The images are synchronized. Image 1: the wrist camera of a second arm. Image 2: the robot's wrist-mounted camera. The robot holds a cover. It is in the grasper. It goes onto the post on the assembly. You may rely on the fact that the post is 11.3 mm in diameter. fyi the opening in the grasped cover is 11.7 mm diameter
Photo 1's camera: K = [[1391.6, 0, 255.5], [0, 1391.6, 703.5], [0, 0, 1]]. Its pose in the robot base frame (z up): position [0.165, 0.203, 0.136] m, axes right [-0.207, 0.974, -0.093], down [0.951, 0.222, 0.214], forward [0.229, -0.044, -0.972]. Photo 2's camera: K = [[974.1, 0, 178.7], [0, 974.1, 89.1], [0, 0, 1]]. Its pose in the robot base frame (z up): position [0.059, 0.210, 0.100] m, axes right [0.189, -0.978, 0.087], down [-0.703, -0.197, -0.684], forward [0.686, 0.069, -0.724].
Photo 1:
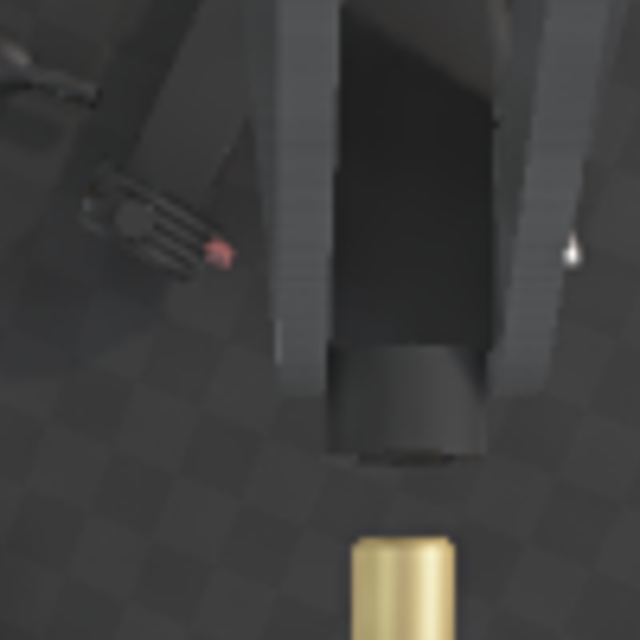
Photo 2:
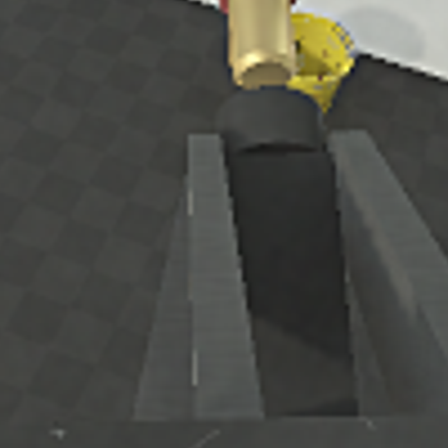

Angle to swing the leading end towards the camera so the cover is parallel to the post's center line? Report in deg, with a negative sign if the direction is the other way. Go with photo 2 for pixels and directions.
0
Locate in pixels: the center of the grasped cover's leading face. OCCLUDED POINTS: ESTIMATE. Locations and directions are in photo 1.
[403, 460]
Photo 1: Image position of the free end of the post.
[403, 536]
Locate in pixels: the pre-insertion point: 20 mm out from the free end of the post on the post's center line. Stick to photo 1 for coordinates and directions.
[405, 351]
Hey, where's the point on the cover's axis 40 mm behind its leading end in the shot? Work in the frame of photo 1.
[408, 81]
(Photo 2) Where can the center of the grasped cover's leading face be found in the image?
[268, 115]
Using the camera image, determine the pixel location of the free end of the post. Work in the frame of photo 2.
[265, 77]
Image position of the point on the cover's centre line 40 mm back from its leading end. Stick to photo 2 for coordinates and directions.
[289, 342]
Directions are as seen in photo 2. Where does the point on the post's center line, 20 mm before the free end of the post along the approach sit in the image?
[274, 175]
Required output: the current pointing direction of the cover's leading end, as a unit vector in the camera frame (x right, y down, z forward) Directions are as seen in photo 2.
[-0.02, -0.80, 0.60]
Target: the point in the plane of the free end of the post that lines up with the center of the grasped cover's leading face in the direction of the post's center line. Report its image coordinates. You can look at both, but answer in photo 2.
[265, 77]
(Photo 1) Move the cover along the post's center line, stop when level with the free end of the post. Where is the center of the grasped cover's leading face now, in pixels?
[403, 536]
